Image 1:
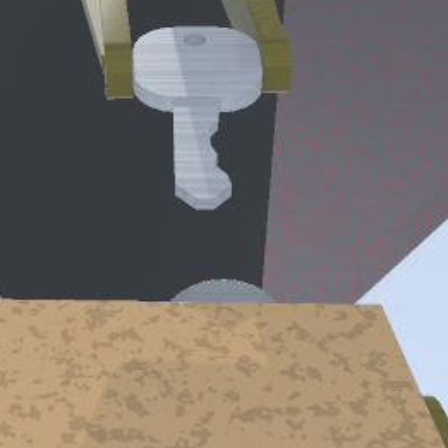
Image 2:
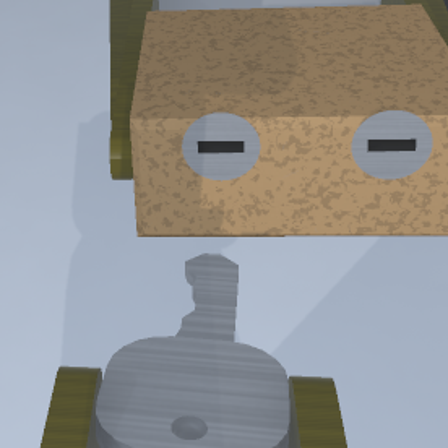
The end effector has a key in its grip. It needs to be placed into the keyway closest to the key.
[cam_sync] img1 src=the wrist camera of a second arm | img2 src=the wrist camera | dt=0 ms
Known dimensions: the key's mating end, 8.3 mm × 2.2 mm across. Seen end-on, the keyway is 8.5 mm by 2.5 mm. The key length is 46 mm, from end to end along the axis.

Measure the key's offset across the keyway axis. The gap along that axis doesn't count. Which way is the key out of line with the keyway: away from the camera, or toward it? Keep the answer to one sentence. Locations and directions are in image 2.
It is out of line away from the camera.

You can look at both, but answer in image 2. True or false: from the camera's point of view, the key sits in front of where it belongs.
False

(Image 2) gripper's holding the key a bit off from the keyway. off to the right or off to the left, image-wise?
to the left

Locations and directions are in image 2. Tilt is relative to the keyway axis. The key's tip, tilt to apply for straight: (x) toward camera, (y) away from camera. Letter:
x

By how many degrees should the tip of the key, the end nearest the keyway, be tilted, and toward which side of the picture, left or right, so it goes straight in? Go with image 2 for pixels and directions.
3.8° to the left

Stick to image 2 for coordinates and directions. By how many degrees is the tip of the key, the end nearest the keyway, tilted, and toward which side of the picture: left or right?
3.8° to the right
